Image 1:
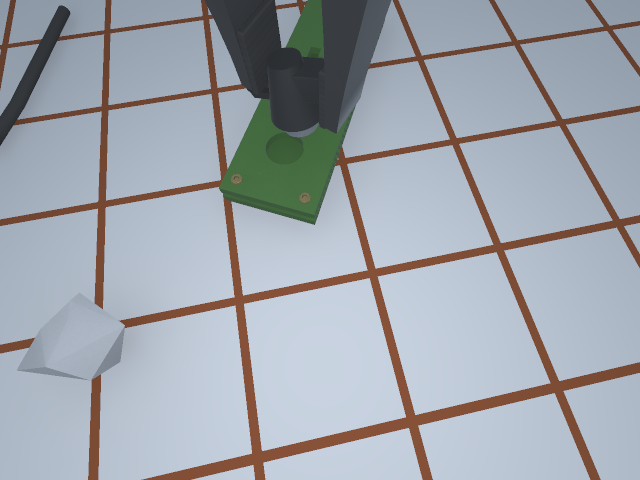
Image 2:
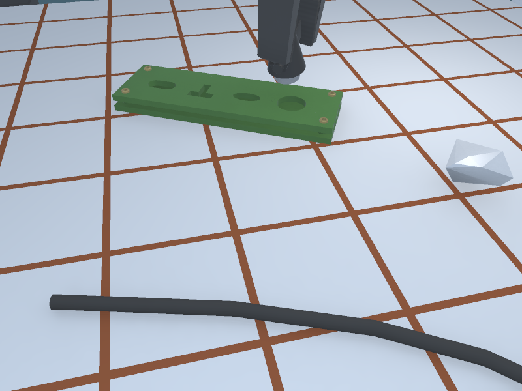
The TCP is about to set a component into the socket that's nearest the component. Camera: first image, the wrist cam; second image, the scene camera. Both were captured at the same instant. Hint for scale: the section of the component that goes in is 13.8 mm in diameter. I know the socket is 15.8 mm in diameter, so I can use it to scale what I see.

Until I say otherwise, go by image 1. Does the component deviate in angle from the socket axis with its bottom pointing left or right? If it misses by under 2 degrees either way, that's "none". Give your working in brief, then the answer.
Bottom at [301, 124]
20 mm back along its center line: [289, 77]
If it were straight, that would be at [297, 82]
The difference has a component of 7.6 px left
At about 3.08 px/mm, that's 7.6 / 3.08 = 2.5 mm
Its upper end leans asin(2.5 / 20) = 7° that way, so its bottom points right
So: right

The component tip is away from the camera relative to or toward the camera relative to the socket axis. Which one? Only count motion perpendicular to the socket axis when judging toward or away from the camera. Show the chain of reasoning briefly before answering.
Image 1: bottom at [301, 124], socket at [284, 148]
Image 2: bottom at [287, 76], socket at [291, 103]
Let g be the gap along the axis, d the offset away from image 1's camera, and s the offset to the right in image 1
s ≈ 7.7 mm
In image 1 it looks 7.7 mm out along the axis: 0.6 g + 0.8 d - 0.04 s = 7.7
In image 2 it looks 13.8 mm out along the axis: 0.87 g - 0.13 d + 0.48 s = 13.8
Solving: g = 11.8 mm, d = 1.2 mm
So: away

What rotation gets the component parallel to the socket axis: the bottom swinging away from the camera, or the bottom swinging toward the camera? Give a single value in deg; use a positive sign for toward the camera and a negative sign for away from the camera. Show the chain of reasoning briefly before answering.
If it were straight, the component would be seen about 40° from end-on
It's seen about 48° from end-on
Its upper end leans 48 - 40 = 8° away from the camera, so its bottom points toward the camera
So: -8
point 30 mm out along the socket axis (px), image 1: [274, 91]
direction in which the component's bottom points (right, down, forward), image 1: [0.14, 0.45, 0.88]
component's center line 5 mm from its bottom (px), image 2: [286, 69]
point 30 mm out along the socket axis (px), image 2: [294, 50]
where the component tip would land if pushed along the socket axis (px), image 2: [286, 96]
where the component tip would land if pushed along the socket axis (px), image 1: [303, 143]

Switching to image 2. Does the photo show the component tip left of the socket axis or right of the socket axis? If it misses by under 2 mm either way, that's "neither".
left

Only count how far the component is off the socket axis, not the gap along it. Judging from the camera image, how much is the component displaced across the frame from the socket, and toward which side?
3.0 mm toward the left
